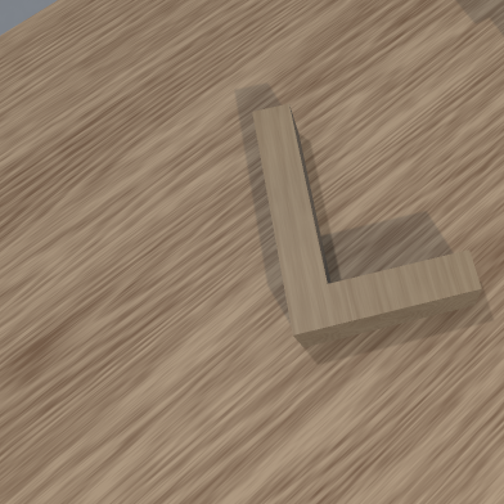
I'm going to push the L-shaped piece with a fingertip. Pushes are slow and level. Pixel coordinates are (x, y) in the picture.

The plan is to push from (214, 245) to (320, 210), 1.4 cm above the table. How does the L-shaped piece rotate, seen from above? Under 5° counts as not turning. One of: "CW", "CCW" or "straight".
CW

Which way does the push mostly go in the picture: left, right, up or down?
right
